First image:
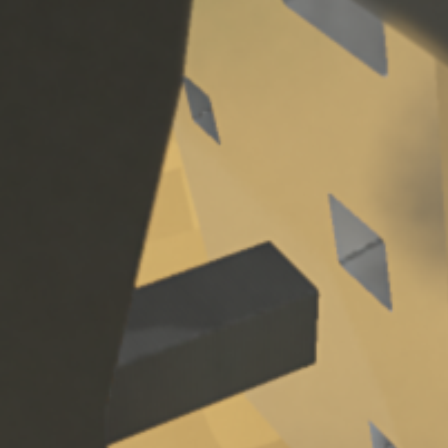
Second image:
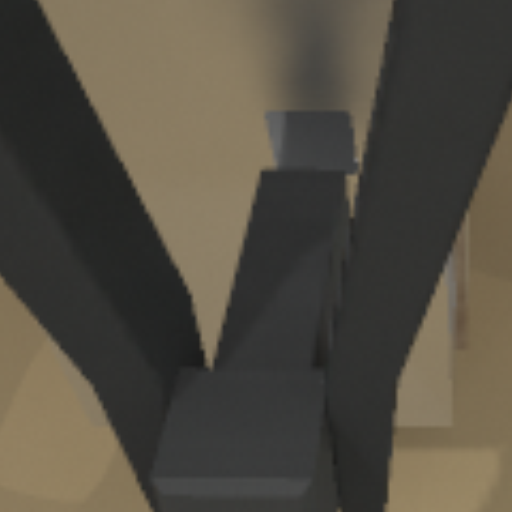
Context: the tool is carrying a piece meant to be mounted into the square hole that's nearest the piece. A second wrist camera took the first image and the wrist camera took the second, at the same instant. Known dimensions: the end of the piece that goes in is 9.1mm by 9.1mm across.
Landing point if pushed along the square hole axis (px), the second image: [313, 153]
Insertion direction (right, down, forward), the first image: [0.85, -0.50, 0.17]
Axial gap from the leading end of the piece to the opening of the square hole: 7.9 mm
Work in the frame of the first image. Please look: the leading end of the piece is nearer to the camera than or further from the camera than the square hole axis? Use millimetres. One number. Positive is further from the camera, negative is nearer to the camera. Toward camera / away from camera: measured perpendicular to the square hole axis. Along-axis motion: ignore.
1.1
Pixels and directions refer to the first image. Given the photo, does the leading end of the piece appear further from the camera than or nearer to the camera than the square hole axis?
Further
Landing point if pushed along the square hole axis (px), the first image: [360, 263]
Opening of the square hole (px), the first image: [360, 252]
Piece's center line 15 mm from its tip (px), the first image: [150, 355]
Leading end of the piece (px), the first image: [291, 302]
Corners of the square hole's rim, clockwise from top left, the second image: [263, 110], [350, 110], [359, 174], [277, 174]
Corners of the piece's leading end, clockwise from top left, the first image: [267, 237], [319, 289], [315, 366], [266, 314]
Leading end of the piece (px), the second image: [307, 206]
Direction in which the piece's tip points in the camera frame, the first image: [0.87, -0.37, 0.31]
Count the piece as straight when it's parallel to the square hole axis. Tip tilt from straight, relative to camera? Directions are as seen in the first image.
8° away from the camera.
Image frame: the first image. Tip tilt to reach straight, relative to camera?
8° toward the camera.
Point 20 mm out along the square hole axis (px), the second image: [298, 283]
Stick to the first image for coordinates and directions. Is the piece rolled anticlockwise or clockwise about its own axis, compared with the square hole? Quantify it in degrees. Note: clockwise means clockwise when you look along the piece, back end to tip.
0 degrees
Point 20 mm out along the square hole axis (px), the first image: [180, 355]
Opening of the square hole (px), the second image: [312, 143]
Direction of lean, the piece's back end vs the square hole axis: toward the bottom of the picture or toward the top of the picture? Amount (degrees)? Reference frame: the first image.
Up, 8 degrees
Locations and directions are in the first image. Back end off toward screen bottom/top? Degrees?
Toward screen top, 8°
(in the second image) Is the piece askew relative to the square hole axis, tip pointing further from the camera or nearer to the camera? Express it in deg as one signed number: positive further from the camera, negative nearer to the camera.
11
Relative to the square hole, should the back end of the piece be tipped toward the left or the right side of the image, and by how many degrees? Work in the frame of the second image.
Toward the right side, 3 degrees
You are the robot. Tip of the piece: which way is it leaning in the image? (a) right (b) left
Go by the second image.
a
